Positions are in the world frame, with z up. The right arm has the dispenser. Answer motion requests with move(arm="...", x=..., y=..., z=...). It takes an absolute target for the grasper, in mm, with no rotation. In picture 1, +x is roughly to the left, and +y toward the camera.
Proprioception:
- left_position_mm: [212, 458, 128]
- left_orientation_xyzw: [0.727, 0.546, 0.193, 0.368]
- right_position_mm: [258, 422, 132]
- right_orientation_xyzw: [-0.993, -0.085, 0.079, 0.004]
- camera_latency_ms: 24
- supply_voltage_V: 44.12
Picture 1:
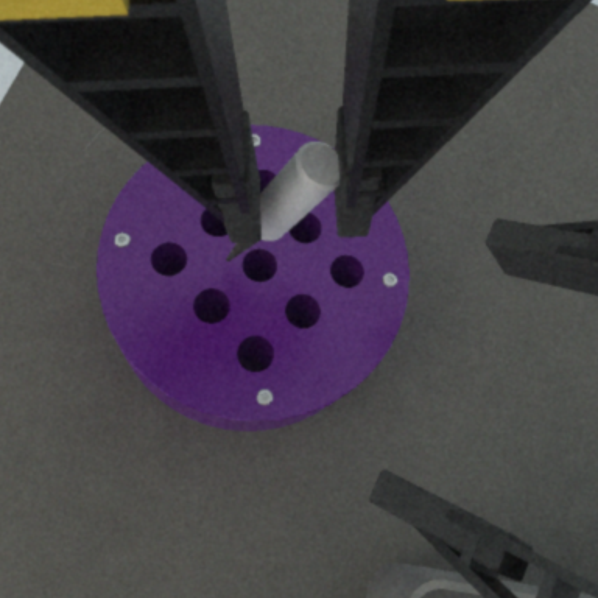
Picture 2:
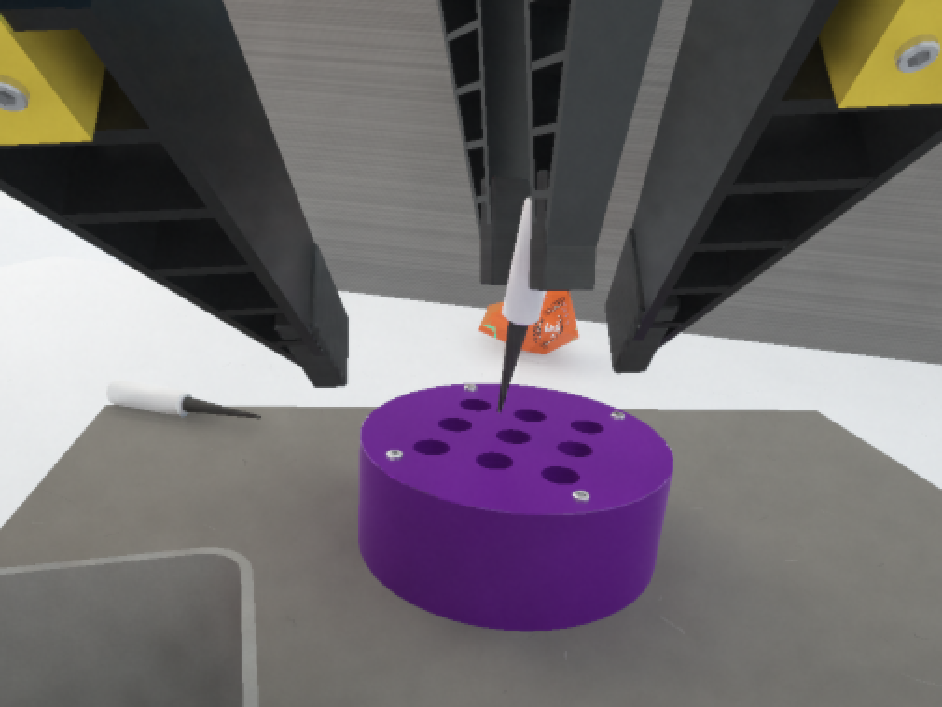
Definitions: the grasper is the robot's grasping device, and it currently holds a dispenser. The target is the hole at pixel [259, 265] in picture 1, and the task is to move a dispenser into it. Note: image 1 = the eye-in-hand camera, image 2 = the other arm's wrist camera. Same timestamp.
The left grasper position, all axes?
[212, 458, 128]
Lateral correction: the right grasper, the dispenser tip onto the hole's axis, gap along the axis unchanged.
move(arm="right", x=247, y=420, z=132)
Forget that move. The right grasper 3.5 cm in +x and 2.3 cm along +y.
move(arm="right", x=293, y=445, z=132)
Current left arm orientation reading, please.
[0.727, 0.546, 0.193, 0.368]
